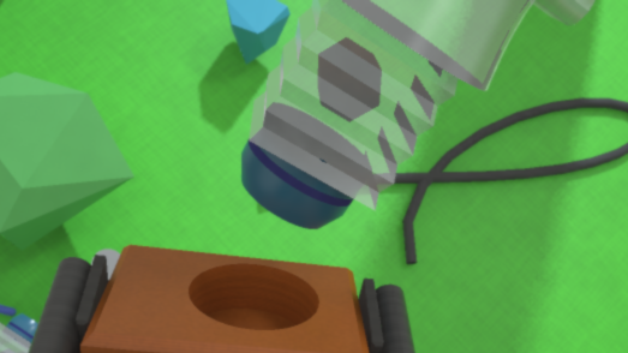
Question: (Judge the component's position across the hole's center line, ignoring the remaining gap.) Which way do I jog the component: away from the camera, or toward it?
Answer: toward
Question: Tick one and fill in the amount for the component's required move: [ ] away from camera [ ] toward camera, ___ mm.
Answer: Toward camera, 10 mm
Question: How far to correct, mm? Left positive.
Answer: 3 mm
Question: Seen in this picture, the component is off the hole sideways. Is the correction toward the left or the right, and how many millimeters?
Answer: Toward the left, 3 mm
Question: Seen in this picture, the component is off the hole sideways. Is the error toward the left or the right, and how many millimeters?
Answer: Toward the right, 3 mm
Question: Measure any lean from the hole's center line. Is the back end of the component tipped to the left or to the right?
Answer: right
